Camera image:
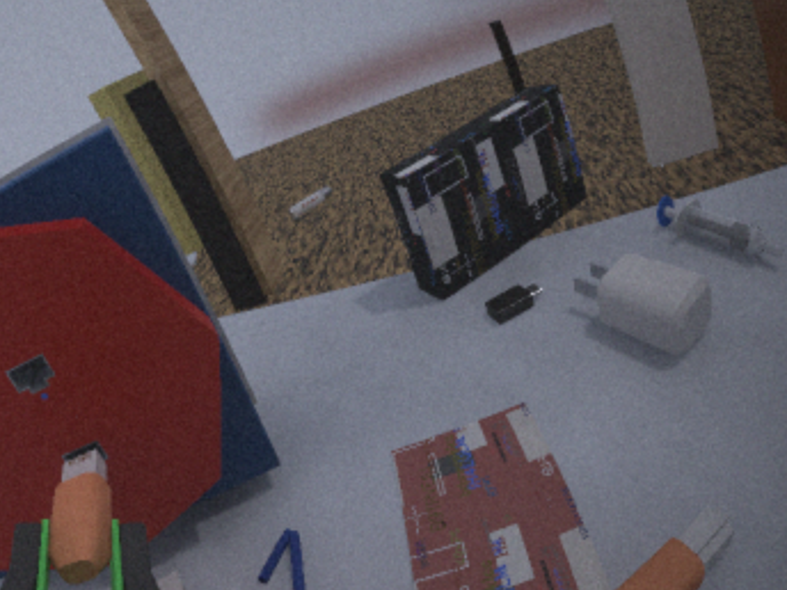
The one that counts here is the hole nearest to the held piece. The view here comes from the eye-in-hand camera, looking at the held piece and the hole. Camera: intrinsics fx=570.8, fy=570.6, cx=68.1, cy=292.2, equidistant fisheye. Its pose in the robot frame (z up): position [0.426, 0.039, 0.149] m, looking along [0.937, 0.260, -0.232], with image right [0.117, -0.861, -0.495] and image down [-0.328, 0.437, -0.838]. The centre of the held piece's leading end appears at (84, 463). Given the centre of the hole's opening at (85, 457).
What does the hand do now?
It's lined up and straight, so slide it straight in.
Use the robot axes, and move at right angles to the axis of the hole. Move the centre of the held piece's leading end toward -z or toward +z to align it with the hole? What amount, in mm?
0 mm
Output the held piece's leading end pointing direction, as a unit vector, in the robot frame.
[1.00, 0.07, 0.00]
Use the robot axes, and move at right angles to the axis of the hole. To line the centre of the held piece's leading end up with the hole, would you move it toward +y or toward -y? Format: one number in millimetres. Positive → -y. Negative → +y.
0
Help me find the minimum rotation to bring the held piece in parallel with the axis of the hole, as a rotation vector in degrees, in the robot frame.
[0, 0, 0]
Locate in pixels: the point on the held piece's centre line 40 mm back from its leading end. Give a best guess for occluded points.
(79, 548)
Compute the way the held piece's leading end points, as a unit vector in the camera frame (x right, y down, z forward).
[0.06, -0.30, 0.95]
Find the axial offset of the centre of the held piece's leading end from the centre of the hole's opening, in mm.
3 mm
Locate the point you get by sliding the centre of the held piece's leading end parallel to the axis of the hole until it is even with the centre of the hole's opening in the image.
(85, 457)
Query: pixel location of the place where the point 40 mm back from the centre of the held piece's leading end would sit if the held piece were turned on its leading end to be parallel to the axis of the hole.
(79, 548)
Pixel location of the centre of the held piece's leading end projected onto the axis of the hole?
(84, 463)
